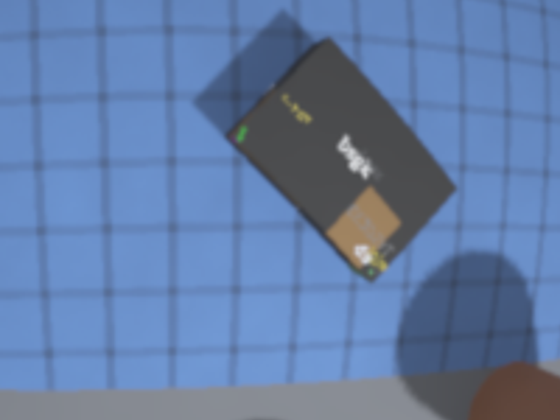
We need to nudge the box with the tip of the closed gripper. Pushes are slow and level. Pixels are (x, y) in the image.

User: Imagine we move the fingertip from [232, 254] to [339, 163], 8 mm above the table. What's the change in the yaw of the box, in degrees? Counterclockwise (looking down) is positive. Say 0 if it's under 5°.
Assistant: 0
